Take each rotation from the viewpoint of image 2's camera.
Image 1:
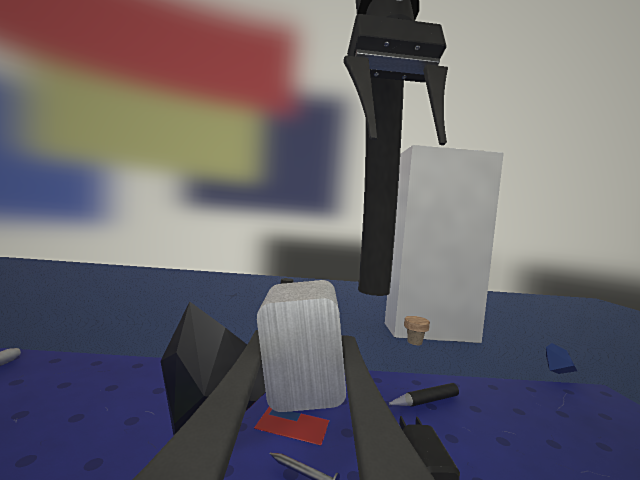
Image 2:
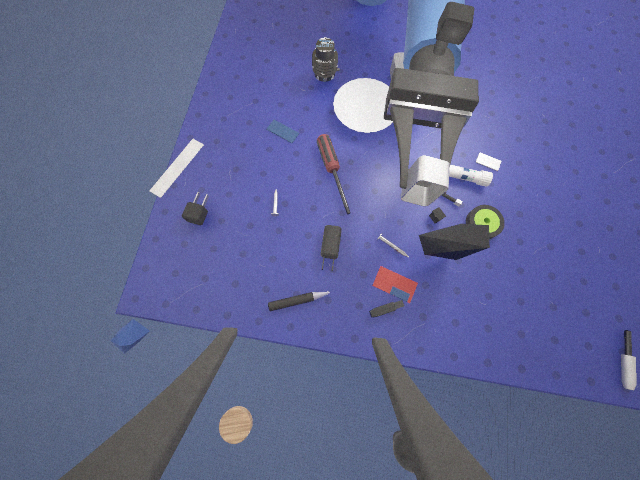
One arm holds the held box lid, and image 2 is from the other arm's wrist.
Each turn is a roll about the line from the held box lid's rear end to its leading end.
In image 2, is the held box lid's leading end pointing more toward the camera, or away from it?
toward

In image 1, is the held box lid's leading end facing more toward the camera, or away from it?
away

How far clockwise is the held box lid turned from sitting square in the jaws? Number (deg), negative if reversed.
9.6
